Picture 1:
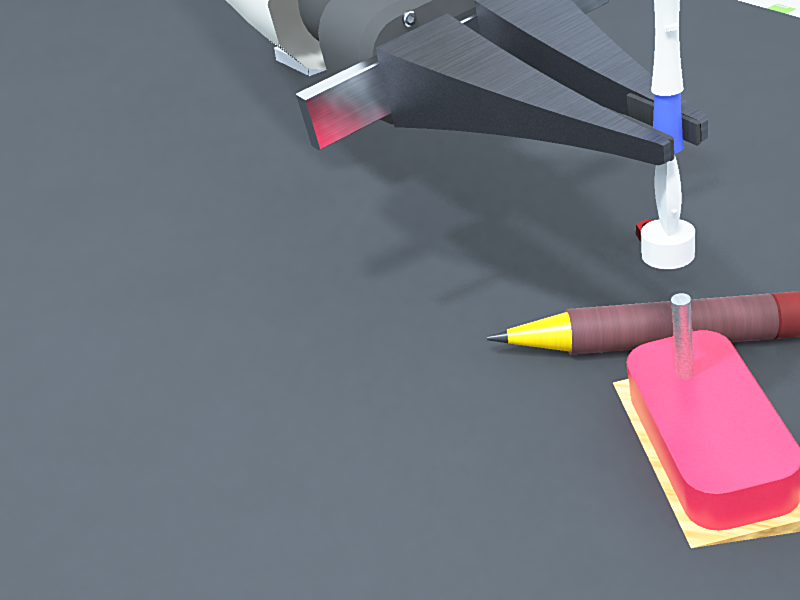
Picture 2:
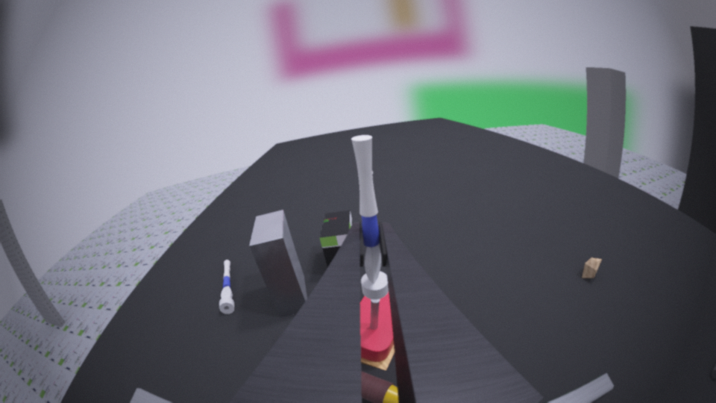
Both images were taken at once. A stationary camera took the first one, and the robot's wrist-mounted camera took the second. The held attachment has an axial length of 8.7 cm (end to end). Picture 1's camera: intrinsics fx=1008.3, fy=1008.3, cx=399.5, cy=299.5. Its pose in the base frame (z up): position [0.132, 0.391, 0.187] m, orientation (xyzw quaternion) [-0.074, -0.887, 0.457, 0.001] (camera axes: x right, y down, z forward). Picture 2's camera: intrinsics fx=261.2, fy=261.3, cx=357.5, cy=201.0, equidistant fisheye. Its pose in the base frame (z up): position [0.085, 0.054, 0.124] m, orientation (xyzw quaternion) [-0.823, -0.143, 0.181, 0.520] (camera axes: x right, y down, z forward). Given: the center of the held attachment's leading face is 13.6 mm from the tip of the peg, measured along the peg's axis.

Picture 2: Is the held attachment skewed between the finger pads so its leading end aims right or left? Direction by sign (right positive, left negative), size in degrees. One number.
6
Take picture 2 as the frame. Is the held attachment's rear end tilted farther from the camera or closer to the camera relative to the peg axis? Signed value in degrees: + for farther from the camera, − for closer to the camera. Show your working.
If it were straight, the held attachment would be seen about 43° from end-on
It's seen about 42° from end-on
Its rear end leans 43 - 42 = 1° closer to the camera, so its leading end points farther from the camera
Final answer: -1
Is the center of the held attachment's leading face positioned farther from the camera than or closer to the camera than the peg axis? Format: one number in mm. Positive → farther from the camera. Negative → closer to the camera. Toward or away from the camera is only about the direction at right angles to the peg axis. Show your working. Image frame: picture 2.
Picture 2: leading end at (375, 290), peg at (375, 299)
Picture 1: leading end at (668, 255), peg at (680, 299)
Let g be the gap along the axis, d the offset away from picture 2's camera, and s the offset to the right in picture 2
s ≈ -0.1 mm
In picture 2 it looks 5.4 mm out along the axis: 0.66 g + 0.75 d = 5.4
In picture 1 it looks 13.0 mm out along the axis: 0.78 g - 0.49 d - 0.39 s = 13.0
Solving: g = 13.6 mm, d = -4.8 mm
Final answer: -4.8
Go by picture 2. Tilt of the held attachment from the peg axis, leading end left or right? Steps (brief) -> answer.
Leading end at (375, 290)
50 mm back along its center line: (369, 216)
If it were straight, that would be at (378, 215)
The difference has a component of 9.0 px left
At about 2.15 px/mm, that's 9.0 / 2.15 = 4.2 mm
Its rear end leans asin(4.2 / 50) = 5° that way, so its leading end points right
Final answer: Right
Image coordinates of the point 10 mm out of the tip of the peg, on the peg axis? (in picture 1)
(679, 272)
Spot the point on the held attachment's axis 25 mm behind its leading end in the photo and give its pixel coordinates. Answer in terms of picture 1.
(667, 180)
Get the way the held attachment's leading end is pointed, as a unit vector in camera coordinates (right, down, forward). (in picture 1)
[0.15, 0.82, 0.55]
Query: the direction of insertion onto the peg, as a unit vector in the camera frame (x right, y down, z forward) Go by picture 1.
[0.21, 0.78, 0.59]
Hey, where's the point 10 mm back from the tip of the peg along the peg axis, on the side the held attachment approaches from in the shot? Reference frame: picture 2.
(375, 288)
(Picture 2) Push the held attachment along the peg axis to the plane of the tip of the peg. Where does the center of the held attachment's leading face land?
(374, 305)
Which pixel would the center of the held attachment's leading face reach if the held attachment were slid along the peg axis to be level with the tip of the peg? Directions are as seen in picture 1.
(670, 292)
